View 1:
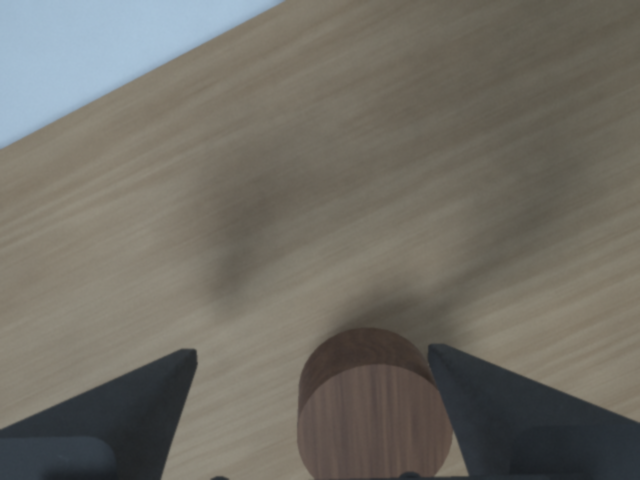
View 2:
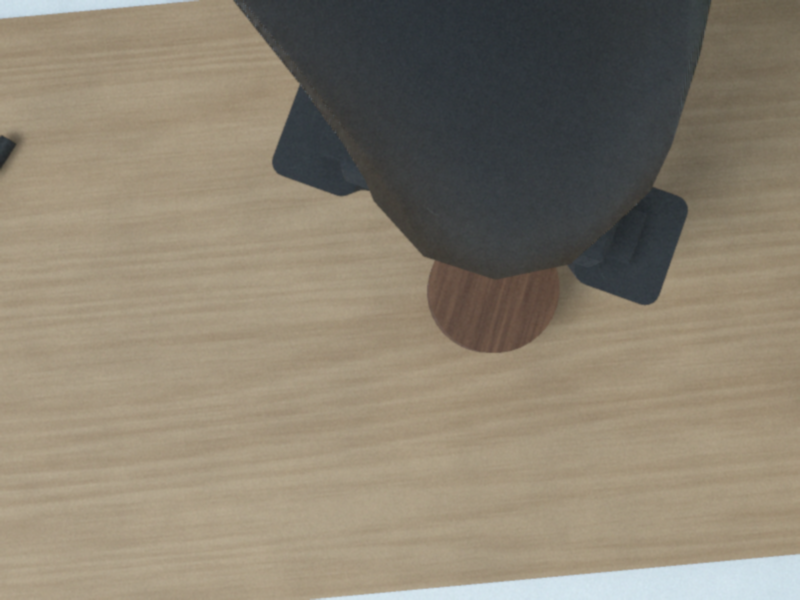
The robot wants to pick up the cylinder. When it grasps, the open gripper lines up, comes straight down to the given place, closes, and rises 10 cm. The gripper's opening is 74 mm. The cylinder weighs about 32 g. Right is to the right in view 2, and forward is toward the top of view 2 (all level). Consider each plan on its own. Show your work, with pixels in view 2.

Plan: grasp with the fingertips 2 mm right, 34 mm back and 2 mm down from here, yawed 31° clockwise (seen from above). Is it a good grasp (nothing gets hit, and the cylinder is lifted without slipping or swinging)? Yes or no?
Open fingertips: (410, 229) and (530, 378)
Their height above the table: 16 mm
Way in: clear.
The fingers overlap it by 12 mm from their tips.
Width at the pads: 47 mm
Once gripped, the pads press on it about 10° from head-on.
Weight: about 32 g
Center of mass: (490, 289), 10 mm horizontally from the middle of where it's gripped
The pads can hold that.
Answer: Yes

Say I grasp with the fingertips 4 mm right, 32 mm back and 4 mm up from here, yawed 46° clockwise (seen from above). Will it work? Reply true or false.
Open fingertips: (437, 209) and (517, 385)
Their height above the table: 23 mm
Way in: clear.
The fingers overlap it by 5 mm from their tips.
Width at the pads: 48 mm
Once gripped, the pads press on it about 5° from head-on.
Weight: about 32 g
Center of mass: (490, 289), 7 mm horizontally from the middle of where it's gripped
The pads can hold that.
Answer: true
